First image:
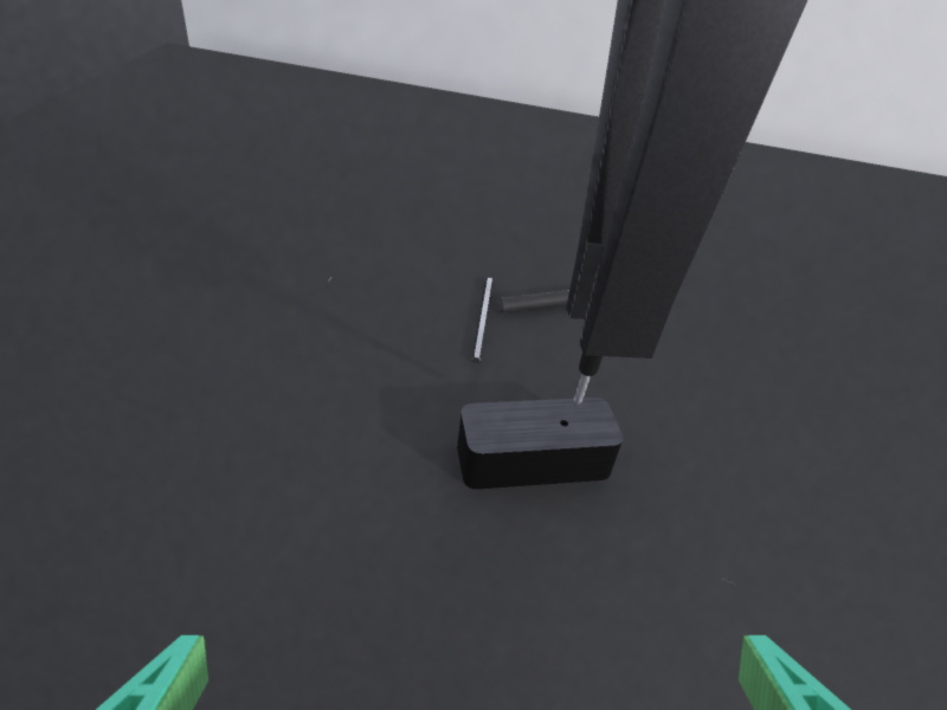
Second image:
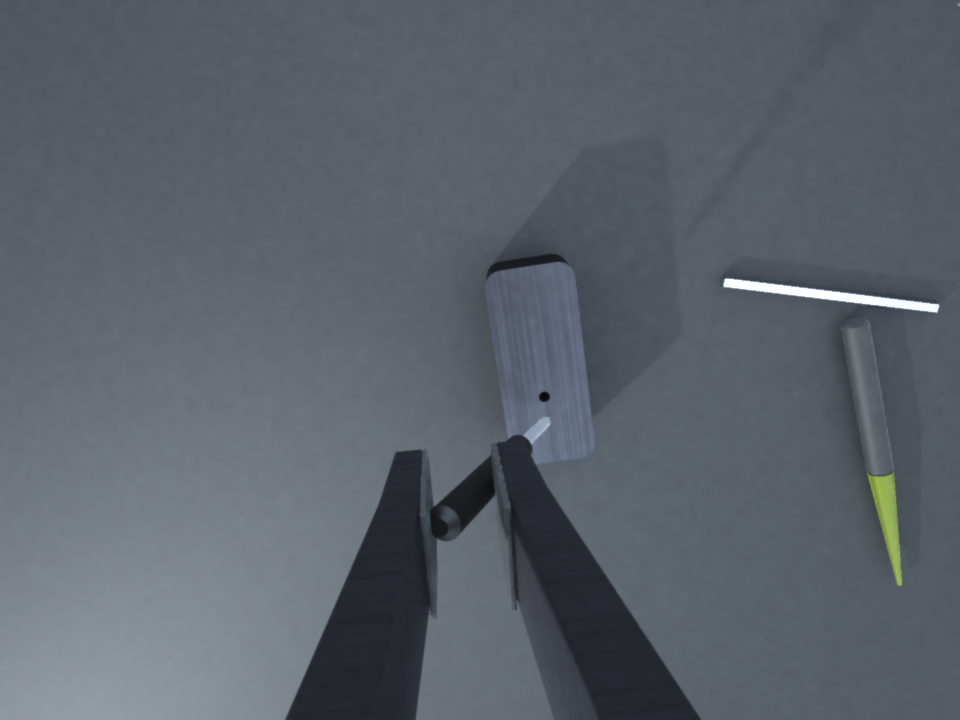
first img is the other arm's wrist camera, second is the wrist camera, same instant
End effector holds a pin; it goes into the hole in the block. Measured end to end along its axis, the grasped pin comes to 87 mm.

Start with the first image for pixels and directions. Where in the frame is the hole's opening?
(564, 423)

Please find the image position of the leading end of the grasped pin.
(576, 404)

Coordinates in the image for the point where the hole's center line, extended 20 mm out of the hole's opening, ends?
(572, 390)

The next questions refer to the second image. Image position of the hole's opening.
(544, 396)

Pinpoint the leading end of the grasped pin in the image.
(549, 417)

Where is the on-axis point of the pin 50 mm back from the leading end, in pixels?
(499, 467)

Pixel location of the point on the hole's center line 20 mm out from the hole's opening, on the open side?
(548, 417)

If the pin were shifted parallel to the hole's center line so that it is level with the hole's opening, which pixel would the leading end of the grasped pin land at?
(546, 406)

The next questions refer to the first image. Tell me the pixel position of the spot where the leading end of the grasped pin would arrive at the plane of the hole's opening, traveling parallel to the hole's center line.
(571, 422)

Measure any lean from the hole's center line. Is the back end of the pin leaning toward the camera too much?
Yes

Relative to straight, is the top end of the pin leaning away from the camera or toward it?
It leans 20 degrees toward the camera.

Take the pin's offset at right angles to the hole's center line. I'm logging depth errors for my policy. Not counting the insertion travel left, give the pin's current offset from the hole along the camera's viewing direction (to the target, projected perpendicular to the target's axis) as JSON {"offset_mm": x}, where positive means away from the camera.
{"offset_mm": 2.0}

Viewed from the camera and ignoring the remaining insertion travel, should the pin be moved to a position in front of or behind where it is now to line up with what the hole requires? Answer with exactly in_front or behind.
in_front

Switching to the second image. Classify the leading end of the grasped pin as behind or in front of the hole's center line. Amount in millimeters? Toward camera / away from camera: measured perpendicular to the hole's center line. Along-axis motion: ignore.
Behind, 3.6 mm

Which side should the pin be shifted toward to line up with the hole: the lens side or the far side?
the lens side

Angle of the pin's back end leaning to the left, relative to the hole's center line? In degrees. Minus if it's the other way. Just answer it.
+17

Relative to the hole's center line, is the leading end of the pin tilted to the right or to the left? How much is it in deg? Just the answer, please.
Right, 17 degrees
